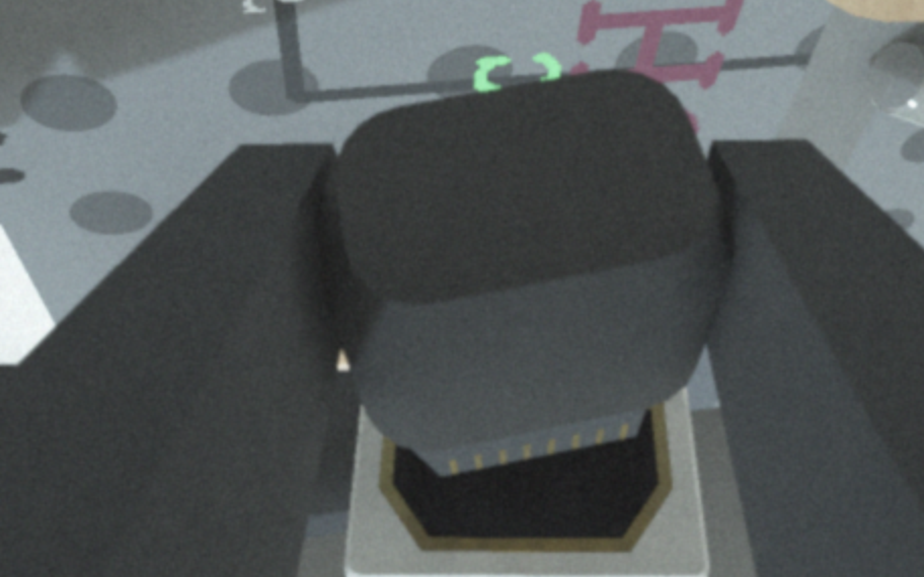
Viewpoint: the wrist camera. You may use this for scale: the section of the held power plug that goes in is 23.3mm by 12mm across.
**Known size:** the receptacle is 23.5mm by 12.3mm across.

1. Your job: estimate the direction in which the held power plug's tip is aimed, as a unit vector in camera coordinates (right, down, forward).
[0.03, 0.55, 0.83]
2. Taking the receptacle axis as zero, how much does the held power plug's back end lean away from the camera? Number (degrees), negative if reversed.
-11
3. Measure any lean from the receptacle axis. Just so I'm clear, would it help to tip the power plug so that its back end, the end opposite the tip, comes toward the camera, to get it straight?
No
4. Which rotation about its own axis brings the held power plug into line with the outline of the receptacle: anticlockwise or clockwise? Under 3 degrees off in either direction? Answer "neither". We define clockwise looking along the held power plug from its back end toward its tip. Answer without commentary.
clockwise
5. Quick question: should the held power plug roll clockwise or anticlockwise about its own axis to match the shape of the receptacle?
clockwise
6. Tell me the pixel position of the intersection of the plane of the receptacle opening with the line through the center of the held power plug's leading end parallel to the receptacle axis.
(523,439)
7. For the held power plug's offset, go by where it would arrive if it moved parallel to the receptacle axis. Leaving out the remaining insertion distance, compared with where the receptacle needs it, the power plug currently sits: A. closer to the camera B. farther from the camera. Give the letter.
B
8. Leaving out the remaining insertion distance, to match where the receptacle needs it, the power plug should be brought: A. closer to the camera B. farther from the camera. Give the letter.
A
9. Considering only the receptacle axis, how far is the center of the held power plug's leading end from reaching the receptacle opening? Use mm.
9.1 mm
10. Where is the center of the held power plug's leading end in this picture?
(523,387)
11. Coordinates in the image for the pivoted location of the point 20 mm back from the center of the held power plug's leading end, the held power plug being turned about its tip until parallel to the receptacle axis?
(521,240)
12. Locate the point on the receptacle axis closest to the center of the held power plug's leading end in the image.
(524,419)
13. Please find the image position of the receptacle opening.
(524,470)
